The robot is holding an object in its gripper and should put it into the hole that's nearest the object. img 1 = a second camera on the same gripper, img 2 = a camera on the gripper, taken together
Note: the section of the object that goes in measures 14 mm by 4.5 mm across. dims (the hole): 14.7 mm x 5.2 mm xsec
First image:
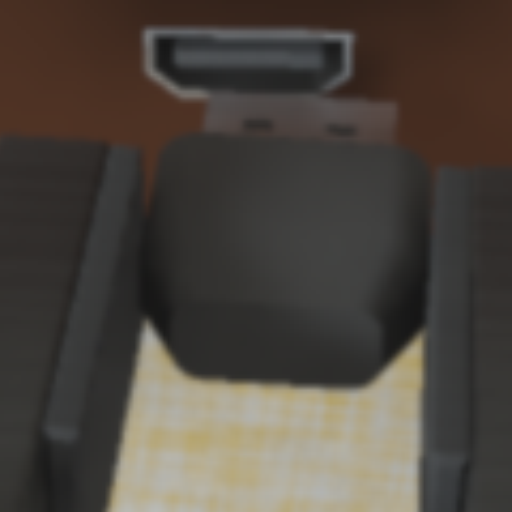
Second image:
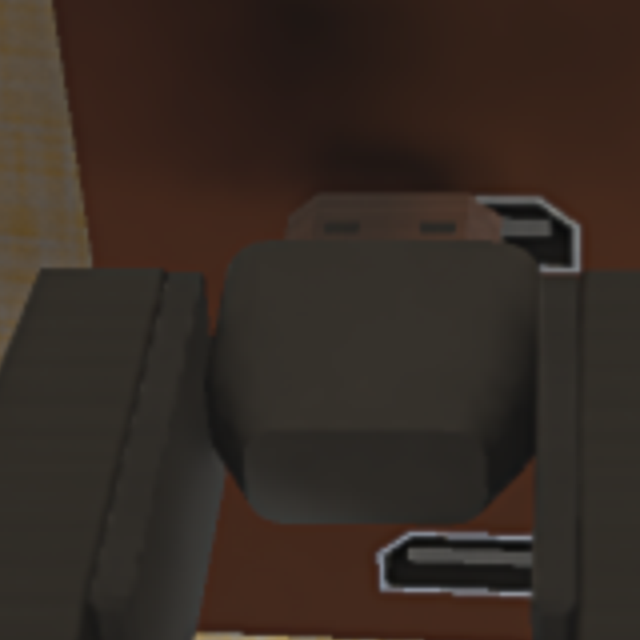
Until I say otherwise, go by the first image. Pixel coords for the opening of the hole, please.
[248, 64]
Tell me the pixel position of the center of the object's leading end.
[302, 120]
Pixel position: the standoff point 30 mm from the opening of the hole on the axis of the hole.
[236, 317]
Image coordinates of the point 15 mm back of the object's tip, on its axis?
[288, 241]
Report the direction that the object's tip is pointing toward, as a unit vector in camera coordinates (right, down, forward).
[0.05, -0.57, 0.82]
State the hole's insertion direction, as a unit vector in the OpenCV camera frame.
[-0.01, -0.57, 0.82]
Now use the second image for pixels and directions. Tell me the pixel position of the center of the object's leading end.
[395, 220]
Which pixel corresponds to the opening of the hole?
[465, 232]
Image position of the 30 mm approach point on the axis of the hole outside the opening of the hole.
[412, 529]
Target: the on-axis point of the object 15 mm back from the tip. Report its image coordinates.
[379, 358]
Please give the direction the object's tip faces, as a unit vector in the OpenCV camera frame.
[0.05, -0.57, 0.82]
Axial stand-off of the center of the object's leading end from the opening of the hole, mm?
3.0 mm
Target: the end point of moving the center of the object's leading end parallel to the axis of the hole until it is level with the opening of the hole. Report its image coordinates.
[401, 194]
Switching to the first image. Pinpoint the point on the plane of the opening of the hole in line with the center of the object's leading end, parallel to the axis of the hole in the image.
[302, 98]
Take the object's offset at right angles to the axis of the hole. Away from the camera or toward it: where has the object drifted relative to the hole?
Away from it
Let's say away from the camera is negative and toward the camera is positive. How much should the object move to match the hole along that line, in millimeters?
+2.9 mm
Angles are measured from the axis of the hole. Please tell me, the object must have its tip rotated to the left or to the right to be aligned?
To the left.
